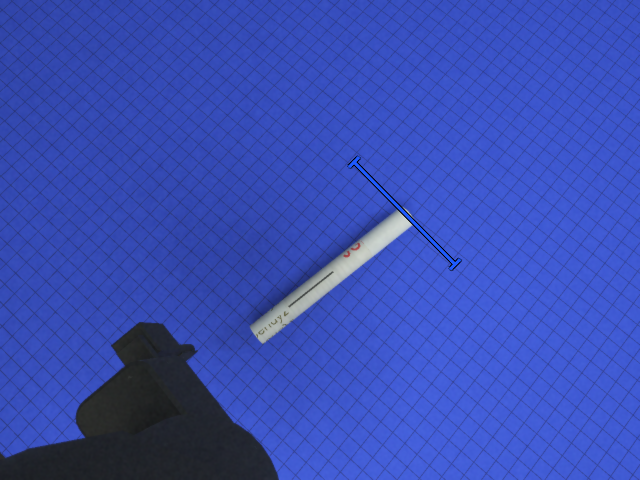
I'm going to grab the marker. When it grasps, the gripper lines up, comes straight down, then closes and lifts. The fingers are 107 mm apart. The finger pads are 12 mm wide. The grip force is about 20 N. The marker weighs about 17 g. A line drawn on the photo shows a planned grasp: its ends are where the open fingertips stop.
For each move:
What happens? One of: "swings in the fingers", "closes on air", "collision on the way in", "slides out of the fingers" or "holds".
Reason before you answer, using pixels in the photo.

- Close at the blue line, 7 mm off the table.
Open fingertips: [354, 162] and [455, 264]
Way in: clear.
The fingers overlap it by 9 mm from their tips.
Width at the pads: 15 mm
Once gripped, the pads press on it head-on.
Weight: about 17 g
Center of mass: [333, 273], 68 mm horizontally from the middle of where it's gripped
The pads can hold that.
Answer: holds
